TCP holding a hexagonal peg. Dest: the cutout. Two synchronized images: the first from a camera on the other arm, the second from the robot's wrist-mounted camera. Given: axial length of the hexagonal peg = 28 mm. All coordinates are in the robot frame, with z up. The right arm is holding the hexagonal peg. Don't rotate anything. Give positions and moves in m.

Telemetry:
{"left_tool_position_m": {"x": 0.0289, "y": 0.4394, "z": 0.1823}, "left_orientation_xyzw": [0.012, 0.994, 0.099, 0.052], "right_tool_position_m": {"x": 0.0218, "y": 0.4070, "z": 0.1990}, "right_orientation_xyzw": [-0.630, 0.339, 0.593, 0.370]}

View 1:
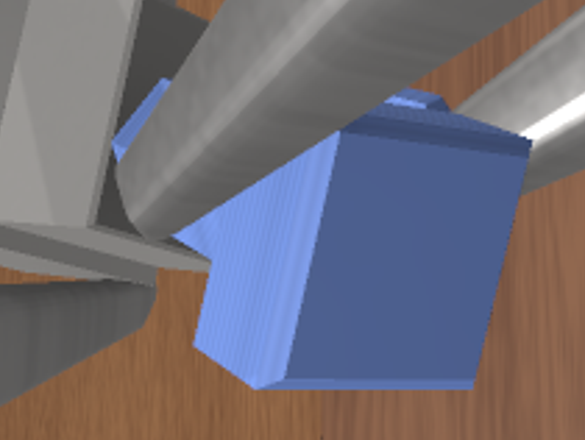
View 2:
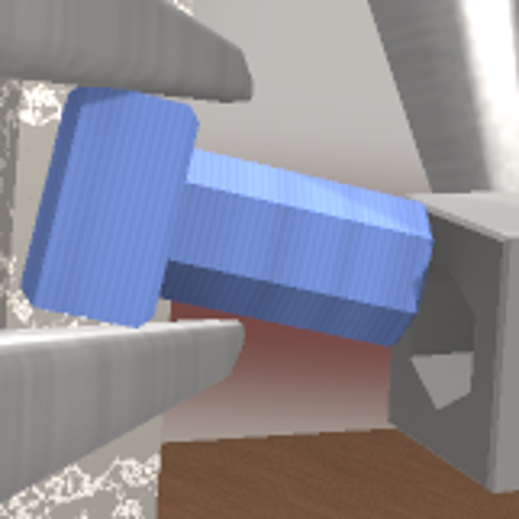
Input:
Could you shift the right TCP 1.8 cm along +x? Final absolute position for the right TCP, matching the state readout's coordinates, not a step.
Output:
{"x": 0.0398, "y": 0.4070, "z": 0.1990}
